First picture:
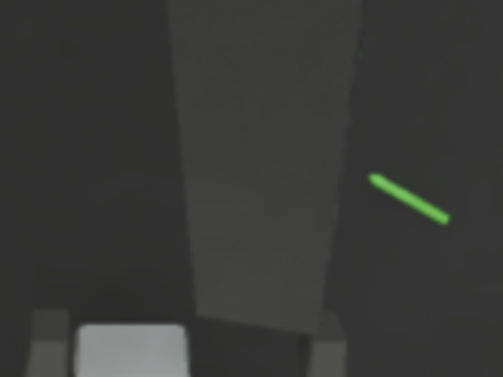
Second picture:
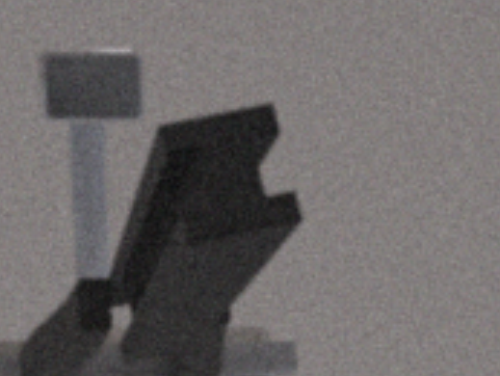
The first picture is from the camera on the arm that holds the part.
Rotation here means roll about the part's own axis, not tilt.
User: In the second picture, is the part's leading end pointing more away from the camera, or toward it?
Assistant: toward
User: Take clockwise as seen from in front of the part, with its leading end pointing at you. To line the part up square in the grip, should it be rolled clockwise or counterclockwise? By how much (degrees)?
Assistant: 10 deg clockwise
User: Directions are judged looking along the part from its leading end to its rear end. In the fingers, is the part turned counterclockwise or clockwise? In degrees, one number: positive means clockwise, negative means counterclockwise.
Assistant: -10
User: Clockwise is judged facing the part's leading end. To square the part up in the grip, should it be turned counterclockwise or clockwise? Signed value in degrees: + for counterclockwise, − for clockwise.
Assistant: -10
